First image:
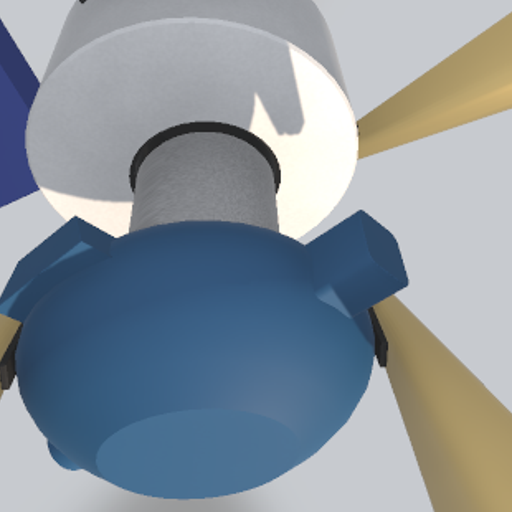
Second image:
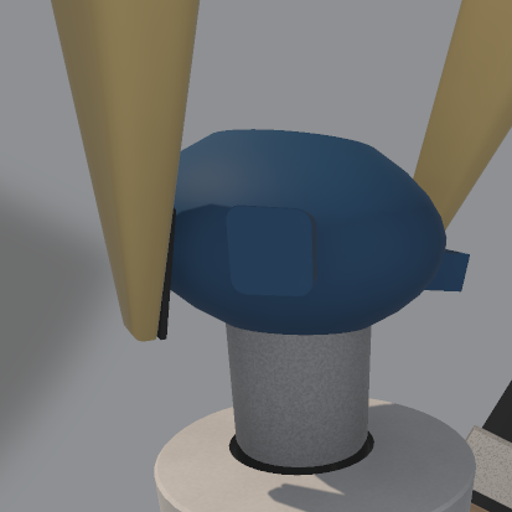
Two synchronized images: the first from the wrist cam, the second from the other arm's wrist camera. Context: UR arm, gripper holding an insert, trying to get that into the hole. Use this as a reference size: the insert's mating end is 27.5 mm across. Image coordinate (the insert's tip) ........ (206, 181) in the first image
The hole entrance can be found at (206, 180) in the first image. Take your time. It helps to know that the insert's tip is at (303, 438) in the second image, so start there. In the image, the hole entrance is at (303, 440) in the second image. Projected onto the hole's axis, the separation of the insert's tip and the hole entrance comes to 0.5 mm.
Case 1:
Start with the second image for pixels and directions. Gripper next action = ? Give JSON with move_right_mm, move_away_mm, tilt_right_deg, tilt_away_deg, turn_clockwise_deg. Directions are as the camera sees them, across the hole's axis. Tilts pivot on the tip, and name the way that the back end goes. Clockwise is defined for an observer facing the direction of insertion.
{"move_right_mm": 0.0, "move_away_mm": 0.0, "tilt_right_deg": 0, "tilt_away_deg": 0, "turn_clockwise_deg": 0}
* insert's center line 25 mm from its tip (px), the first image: (204, 282)
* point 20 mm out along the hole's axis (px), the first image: (204, 257)
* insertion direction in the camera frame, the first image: [-0.10, -0.63, 0.77]
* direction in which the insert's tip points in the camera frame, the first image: [-0.10, -0.63, 0.77]
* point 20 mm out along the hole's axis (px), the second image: (301, 349)
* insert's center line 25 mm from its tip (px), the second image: (300, 321)
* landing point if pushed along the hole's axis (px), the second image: (303, 440)
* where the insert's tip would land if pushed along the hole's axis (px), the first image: (206, 180)
